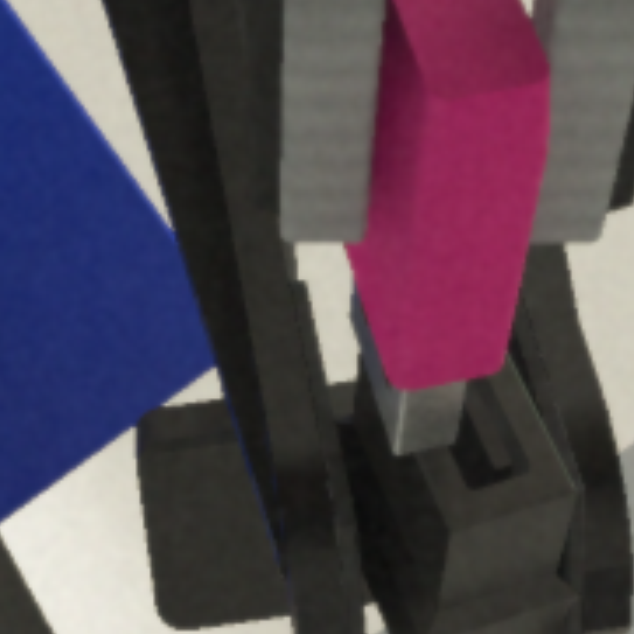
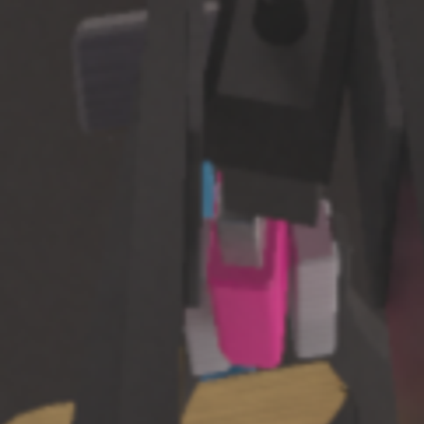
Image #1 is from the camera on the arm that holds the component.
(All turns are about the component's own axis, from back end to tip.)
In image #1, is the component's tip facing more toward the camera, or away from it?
away
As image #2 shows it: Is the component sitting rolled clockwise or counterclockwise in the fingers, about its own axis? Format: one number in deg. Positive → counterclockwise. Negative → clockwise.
-14
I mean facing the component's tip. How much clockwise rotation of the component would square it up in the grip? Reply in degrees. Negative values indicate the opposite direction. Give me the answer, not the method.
-14
